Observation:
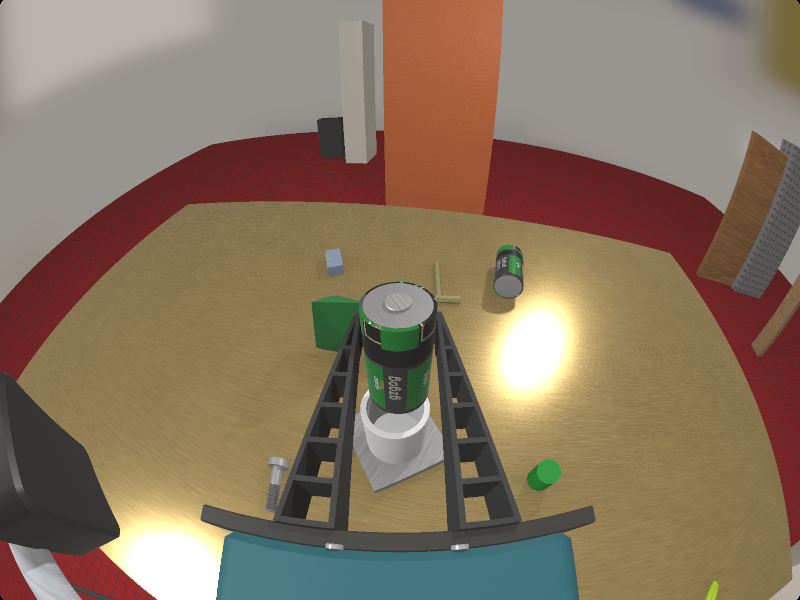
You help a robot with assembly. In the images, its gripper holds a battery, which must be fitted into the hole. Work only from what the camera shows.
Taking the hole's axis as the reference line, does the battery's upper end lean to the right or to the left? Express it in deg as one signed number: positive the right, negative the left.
0
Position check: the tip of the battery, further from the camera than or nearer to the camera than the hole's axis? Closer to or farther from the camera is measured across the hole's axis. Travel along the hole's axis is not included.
further
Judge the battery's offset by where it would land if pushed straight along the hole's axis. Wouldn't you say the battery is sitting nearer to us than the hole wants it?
No
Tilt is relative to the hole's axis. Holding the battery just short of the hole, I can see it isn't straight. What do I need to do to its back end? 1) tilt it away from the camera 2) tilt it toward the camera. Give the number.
2
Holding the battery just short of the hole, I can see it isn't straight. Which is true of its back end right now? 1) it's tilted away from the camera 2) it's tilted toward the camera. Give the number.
1
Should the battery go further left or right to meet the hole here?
left
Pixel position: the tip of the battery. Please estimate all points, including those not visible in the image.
(398, 389)
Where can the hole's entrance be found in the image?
(395, 407)
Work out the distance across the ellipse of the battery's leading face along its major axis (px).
59
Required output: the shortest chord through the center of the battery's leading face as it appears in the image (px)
48
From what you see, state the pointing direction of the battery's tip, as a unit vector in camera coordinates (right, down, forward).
[0.00, 0.78, 0.62]
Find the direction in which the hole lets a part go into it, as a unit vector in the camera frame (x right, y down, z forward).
[0.00, 0.74, 0.67]
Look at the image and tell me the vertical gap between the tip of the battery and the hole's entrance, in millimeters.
12
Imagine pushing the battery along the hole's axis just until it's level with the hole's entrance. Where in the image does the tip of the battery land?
(398, 399)
